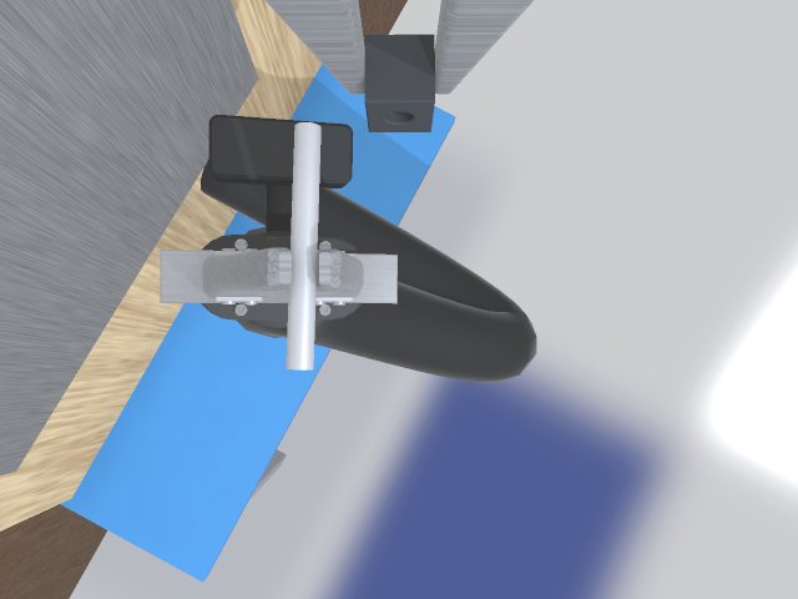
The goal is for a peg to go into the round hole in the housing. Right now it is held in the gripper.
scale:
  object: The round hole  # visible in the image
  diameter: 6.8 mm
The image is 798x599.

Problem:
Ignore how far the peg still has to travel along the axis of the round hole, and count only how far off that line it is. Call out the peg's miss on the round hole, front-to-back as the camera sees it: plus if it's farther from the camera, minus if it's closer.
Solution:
-5.4 mm
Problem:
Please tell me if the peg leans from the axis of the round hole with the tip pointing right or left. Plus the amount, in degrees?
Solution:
right, 1°
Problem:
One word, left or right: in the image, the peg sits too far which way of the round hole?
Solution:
left
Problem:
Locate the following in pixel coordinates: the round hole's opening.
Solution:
[399, 118]
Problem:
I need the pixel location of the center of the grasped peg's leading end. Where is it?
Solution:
[308, 127]
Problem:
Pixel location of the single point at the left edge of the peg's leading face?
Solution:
[294, 126]
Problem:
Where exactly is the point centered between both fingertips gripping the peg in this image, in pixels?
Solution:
[305, 268]
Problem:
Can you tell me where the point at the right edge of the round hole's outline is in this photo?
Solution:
[413, 118]
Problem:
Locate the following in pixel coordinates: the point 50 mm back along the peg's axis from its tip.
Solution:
[300, 349]
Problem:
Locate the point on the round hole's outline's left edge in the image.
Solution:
[385, 118]
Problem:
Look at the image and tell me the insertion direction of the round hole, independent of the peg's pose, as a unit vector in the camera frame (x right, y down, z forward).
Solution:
[0.00, -0.99, 0.12]
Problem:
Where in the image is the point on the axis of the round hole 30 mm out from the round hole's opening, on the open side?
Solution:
[399, 241]
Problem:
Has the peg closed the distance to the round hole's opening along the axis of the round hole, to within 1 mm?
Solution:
no
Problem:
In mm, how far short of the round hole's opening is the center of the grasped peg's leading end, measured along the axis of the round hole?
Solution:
5.1 mm
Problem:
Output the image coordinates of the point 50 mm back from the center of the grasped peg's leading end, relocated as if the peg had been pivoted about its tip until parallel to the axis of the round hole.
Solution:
[304, 349]
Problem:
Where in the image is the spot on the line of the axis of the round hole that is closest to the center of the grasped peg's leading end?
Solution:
[399, 139]
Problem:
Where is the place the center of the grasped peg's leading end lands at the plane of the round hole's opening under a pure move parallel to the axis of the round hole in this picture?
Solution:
[308, 105]
